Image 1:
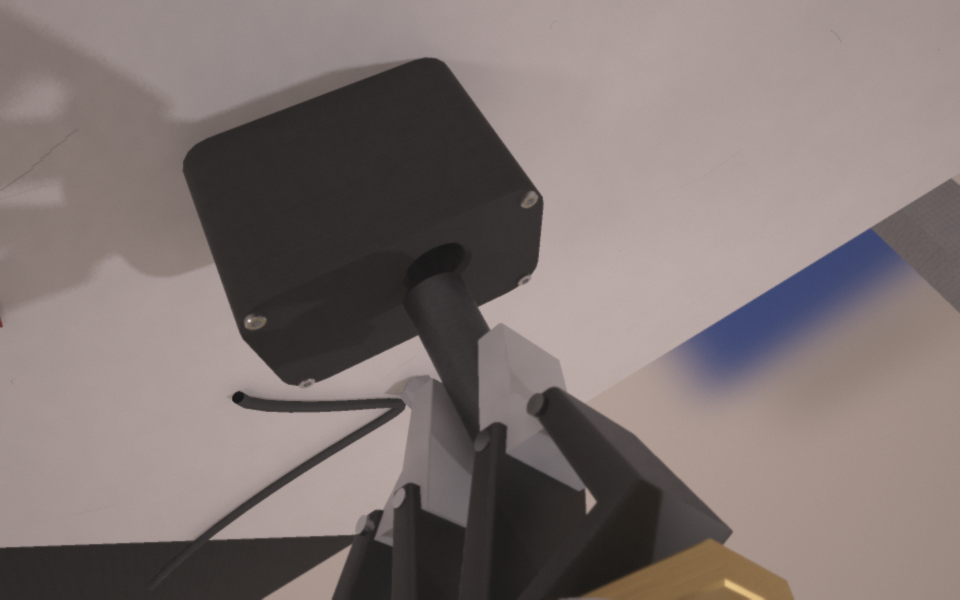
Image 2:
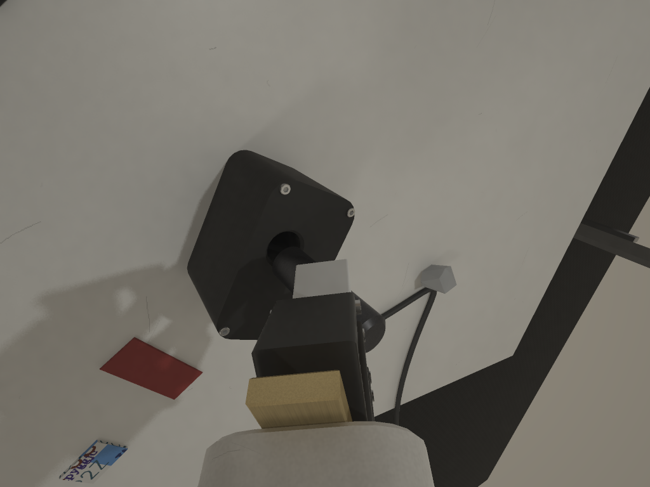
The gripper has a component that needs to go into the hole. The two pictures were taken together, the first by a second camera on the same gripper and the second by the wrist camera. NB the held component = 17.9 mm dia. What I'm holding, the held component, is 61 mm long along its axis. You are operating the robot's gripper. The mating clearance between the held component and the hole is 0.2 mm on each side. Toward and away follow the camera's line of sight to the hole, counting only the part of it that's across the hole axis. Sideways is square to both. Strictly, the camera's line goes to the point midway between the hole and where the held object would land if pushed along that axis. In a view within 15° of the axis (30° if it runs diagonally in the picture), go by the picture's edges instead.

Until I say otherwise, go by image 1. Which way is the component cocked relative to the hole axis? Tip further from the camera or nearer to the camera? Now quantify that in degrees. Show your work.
If it were straight, the component would be seen about 60° from end-on
It's seen about 66° from end-on
Its rear end leans 66 - 60 = 6° further from the camera, so its tip points nearer to the camera
Answer: 6° nearer
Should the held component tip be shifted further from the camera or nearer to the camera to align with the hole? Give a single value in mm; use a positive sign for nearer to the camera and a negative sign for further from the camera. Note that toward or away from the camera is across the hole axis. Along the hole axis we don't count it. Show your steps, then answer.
Image 1: tip at [429, 285], hole at [438, 268]
Image 2: tip at [286, 260], hole at [285, 249]
Let g be the gap along the axis, d the offset away from image 1's camera, and s the offset to the right in image 1
s ≈ -4.6 mm
In image 1 it looks 2.9 mm out along the axis: 0.86 g + 0.51 d + 0.01 s = 2.9
In image 2 it looks 3.7 mm across the axis (down is positive): -0.58 d - 0.82 s = 3.7
Solving: g = 3.4 mm, d = 0.1 mm
Answer: 0.1
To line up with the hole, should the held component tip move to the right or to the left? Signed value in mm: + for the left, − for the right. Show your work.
Tip at [429, 285], hole at [438, 268]
Gap along the axis ≈ 3.4 mm
Pushed straight in, it lands at [424, 276]
Its miss has a component of 16.3 px to the left
Scale that way ≈ 3.56 px/mm
Offset = 16.3 / 3.56 = 4.6 mm
Answer: -4.6
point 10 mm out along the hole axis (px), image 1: [453, 295]
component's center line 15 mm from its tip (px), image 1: [453, 330]
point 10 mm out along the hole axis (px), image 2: [294, 258]
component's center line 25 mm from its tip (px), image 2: [316, 287]
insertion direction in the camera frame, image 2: [-0.53, -0.43, 0.73]
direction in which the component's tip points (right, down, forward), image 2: [-0.60, -0.45, 0.66]
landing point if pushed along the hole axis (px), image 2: [283, 257]
